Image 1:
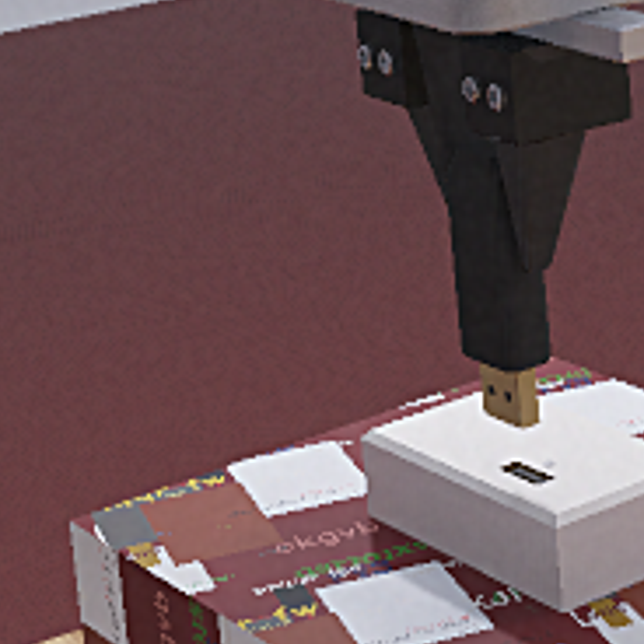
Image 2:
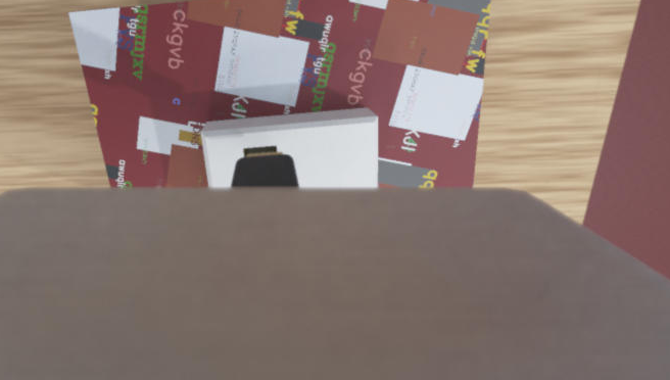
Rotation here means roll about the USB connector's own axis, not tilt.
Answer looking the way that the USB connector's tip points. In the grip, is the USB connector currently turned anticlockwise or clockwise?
anticlockwise
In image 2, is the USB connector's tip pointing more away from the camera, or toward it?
away
